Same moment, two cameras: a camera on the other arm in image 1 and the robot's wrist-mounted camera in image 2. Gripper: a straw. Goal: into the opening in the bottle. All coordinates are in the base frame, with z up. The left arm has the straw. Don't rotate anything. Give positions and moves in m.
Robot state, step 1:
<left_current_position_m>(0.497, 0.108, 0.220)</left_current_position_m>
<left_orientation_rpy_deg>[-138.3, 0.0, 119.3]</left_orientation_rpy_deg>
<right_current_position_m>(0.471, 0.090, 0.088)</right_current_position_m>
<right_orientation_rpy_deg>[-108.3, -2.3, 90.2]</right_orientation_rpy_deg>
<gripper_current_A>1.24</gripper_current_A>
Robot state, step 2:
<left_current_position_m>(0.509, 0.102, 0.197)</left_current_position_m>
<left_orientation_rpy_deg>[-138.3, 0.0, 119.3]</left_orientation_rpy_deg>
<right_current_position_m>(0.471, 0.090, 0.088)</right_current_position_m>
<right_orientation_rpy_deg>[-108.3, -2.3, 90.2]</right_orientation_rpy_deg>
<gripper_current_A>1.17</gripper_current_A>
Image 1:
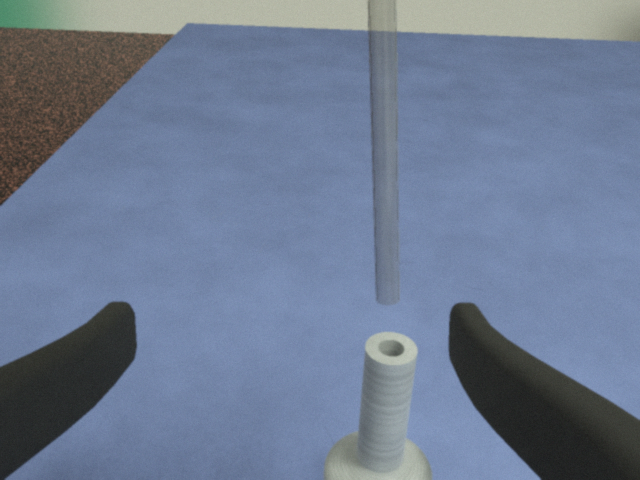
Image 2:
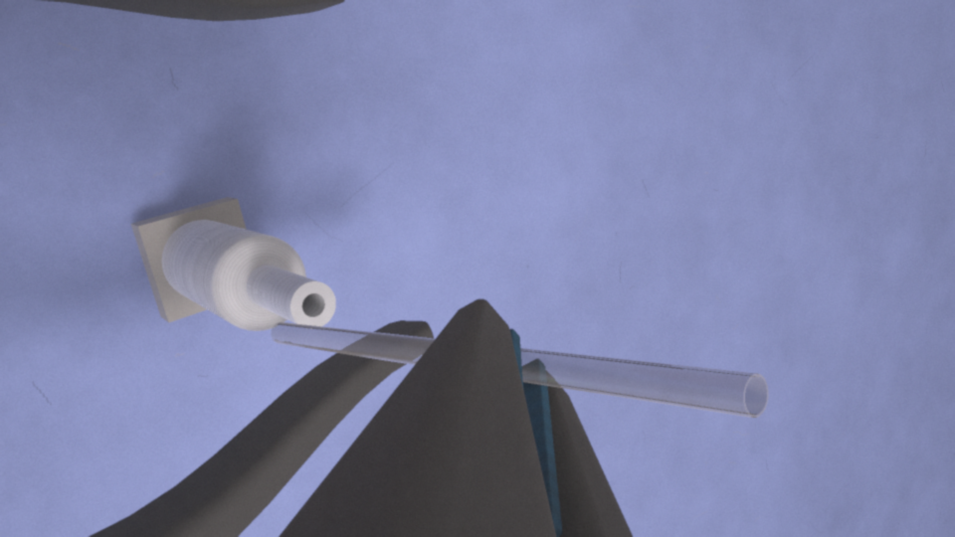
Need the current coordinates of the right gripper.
(0.471, 0.090, 0.088)
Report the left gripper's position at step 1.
(0.497, 0.108, 0.220)
